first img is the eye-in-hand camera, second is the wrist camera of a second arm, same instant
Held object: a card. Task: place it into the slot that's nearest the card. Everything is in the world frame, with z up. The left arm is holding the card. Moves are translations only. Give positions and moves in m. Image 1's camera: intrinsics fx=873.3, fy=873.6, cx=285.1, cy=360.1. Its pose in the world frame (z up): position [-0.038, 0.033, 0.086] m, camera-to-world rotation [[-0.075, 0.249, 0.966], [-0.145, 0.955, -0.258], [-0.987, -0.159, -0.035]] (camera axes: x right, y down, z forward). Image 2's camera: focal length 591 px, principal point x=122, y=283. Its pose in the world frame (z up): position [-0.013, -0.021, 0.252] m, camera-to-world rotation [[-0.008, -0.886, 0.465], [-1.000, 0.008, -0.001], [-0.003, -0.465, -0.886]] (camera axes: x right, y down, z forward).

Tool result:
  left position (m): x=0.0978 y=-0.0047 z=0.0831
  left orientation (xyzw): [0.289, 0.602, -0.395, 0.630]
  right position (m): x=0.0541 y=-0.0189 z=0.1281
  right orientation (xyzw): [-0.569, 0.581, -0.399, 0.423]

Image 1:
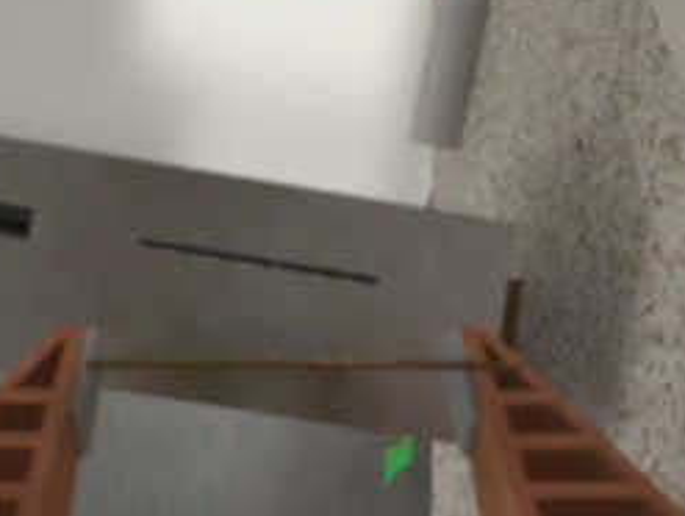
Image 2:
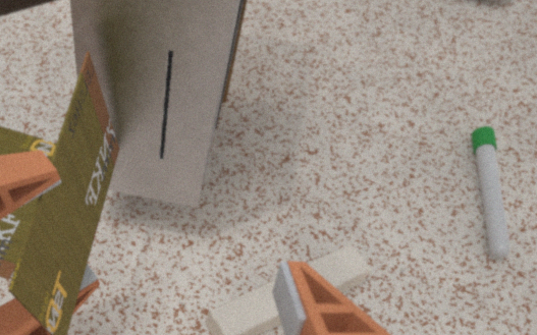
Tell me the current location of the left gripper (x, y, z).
x=0.0978 y=-0.0047 z=0.0831

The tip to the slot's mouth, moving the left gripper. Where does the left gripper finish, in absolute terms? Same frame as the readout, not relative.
x=0.0956 y=-0.0269 z=0.0821

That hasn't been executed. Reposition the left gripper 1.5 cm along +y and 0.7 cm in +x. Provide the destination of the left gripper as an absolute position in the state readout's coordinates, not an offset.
x=0.1048 y=0.0103 z=0.0831
